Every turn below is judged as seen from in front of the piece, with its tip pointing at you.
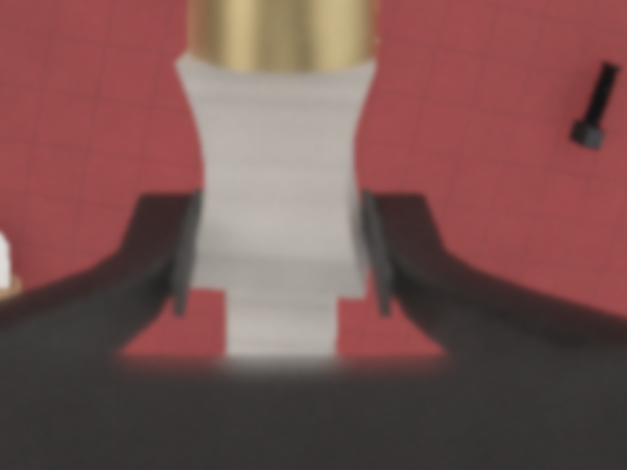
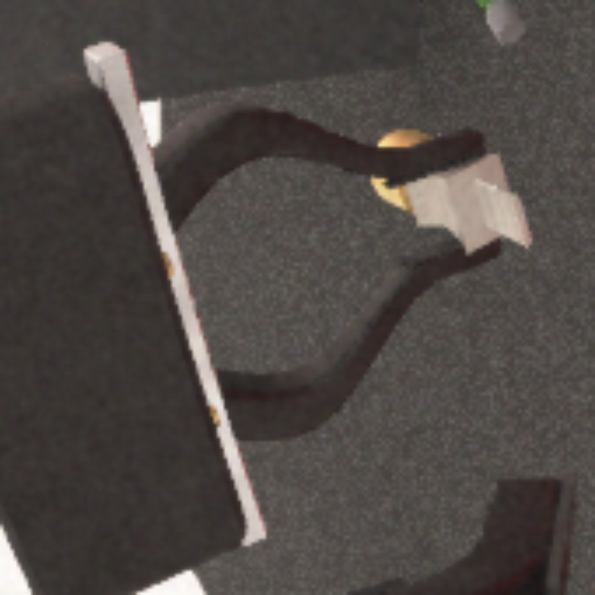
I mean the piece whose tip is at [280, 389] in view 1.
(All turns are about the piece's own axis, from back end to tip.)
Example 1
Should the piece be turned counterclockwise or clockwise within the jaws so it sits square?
Clockwise
